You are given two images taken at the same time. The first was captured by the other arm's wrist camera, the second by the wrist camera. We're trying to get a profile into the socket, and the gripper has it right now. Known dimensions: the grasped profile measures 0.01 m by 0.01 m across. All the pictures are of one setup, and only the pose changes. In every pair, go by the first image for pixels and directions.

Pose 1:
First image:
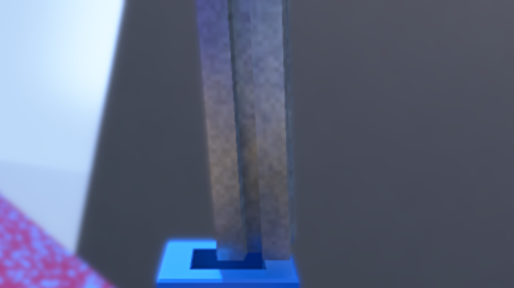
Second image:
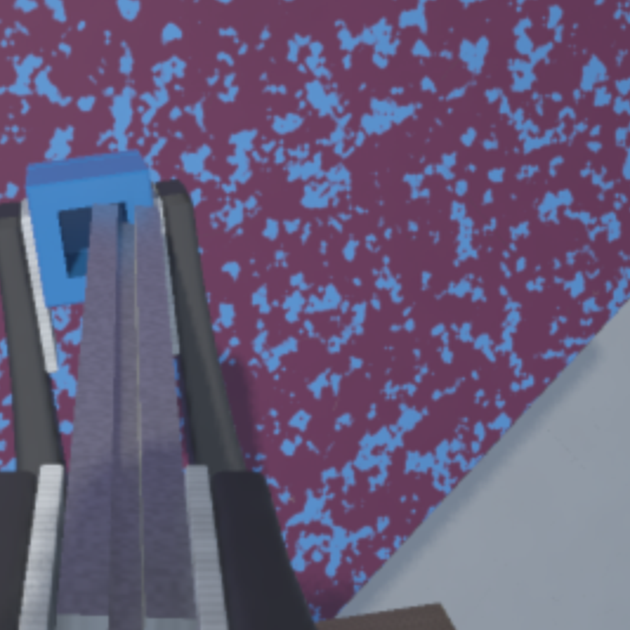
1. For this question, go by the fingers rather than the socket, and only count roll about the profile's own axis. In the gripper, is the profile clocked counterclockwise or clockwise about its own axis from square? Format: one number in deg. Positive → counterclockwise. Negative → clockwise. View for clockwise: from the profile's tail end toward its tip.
-2.5
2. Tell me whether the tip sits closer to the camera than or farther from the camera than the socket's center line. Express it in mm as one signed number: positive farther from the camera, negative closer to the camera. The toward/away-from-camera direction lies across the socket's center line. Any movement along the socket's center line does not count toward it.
0
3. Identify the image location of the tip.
(258, 246)
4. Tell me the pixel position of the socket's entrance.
(228, 258)
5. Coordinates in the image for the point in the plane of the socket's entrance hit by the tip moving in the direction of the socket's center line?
(258, 258)
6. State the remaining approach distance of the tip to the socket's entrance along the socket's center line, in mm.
2 mm

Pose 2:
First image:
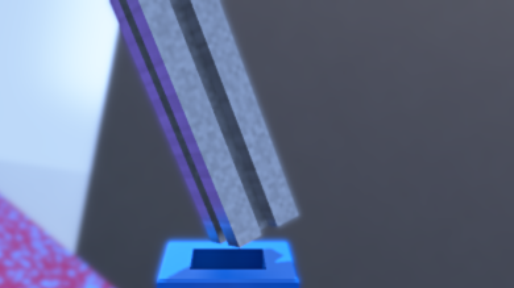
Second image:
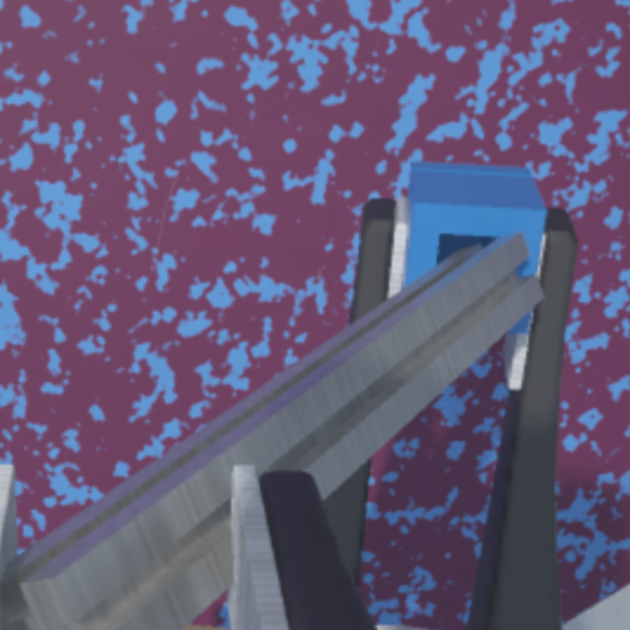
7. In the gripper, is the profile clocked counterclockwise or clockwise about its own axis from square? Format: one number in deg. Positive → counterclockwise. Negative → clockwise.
26.3
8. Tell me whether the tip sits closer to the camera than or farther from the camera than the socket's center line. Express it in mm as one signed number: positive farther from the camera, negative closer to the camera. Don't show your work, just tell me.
1
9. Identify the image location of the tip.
(253, 229)
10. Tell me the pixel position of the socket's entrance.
(228, 258)
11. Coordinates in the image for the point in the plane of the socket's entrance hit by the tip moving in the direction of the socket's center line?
(253, 256)
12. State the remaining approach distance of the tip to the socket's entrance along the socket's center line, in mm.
4 mm

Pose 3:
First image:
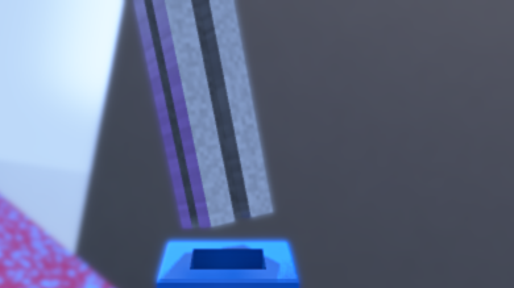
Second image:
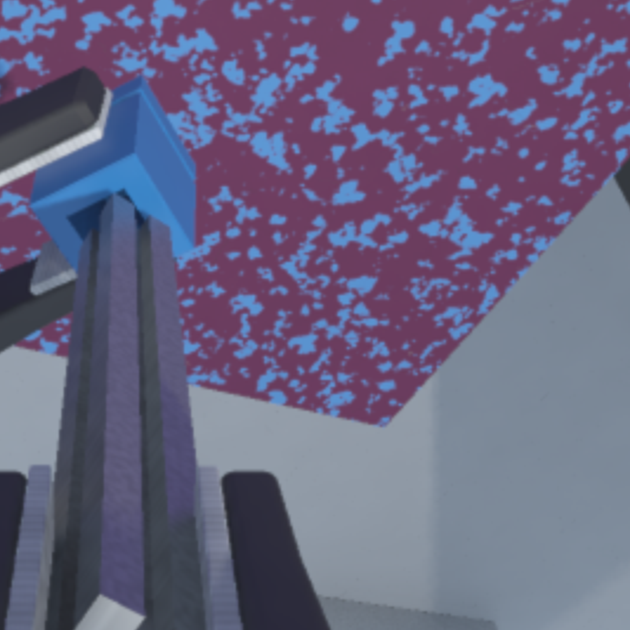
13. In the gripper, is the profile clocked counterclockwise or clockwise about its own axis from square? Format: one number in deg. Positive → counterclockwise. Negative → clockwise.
-31.1
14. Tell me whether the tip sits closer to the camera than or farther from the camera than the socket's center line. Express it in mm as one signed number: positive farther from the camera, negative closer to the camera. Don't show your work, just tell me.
3
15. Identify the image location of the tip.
(226, 220)
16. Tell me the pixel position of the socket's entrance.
(228, 258)
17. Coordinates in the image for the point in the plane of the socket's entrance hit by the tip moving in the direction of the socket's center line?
(226, 253)
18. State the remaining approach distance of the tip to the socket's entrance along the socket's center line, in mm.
5 mm
